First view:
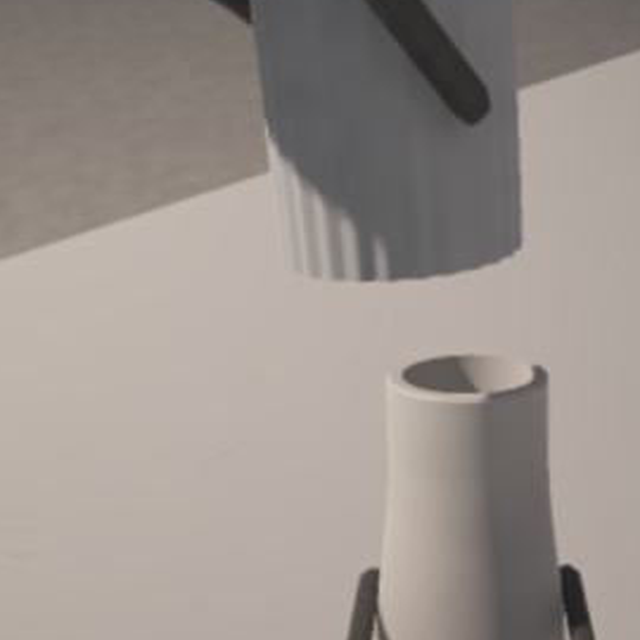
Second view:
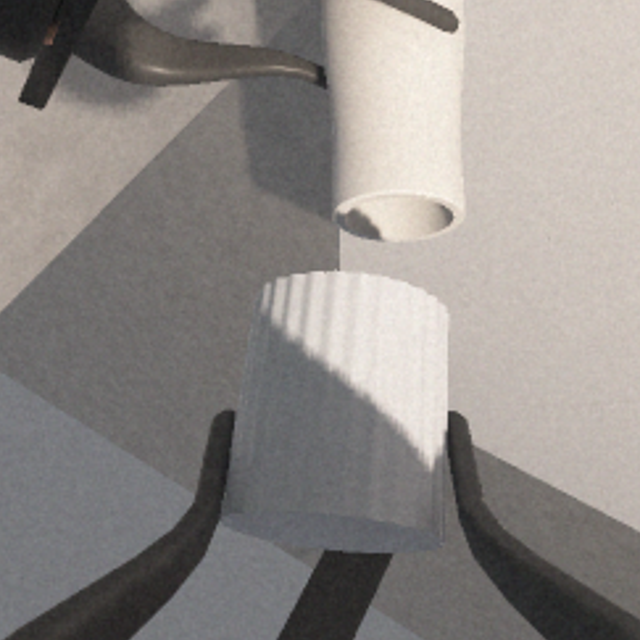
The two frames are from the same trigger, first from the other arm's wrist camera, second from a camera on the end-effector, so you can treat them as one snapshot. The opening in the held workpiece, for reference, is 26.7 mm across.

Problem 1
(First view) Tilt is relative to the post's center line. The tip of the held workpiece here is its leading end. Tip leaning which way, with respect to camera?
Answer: Away from the camera.
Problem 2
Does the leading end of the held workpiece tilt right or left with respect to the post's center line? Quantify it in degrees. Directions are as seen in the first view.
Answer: 3 deg right
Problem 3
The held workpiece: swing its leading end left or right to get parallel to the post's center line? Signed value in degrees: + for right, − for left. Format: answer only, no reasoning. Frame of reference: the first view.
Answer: -3
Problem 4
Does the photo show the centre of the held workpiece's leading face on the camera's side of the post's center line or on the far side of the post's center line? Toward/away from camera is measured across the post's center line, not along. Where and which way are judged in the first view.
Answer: camera's side
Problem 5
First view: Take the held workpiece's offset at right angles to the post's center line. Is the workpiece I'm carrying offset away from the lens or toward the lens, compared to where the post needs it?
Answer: It's offset toward the lens.
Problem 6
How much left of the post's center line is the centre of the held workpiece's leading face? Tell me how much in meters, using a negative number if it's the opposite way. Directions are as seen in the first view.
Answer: 0.0087
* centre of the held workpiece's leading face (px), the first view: (404, 247)
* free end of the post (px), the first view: (467, 372)
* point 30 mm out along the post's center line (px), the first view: (465, 176)
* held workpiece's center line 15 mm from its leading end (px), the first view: (394, 130)
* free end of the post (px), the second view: (399, 219)
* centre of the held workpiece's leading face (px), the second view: (351, 311)
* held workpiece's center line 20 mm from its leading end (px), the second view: (339, 444)
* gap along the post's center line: 0.0214 m
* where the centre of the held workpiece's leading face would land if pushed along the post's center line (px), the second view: (350, 188)
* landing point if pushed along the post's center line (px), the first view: (407, 405)
